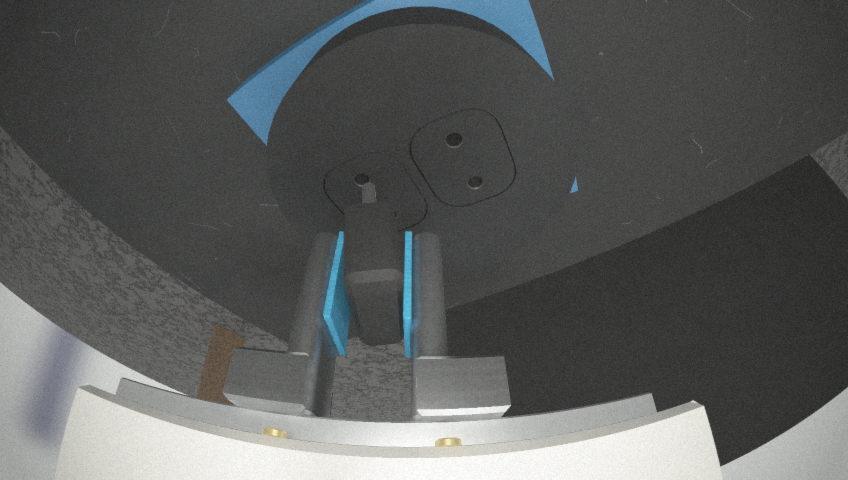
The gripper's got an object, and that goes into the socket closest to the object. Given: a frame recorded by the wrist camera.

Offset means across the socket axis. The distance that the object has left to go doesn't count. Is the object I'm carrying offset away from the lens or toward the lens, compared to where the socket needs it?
It's offset away from the lens.

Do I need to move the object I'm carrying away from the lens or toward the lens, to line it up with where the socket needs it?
I need to move it toward the lens.

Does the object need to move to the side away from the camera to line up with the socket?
No

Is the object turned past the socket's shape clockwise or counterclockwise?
clockwise

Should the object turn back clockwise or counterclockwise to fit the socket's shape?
counterclockwise

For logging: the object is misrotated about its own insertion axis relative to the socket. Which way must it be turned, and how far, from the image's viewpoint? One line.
counterclockwise 27 degrees

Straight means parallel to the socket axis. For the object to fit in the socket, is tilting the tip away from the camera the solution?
No

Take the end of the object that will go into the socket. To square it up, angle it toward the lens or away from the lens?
Toward the lens

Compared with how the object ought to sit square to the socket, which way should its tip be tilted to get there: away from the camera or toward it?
Toward it

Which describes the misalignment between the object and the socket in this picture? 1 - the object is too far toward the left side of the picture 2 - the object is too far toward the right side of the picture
1

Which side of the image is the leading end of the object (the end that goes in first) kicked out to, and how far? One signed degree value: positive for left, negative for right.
6°

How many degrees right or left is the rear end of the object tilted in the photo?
6° right.
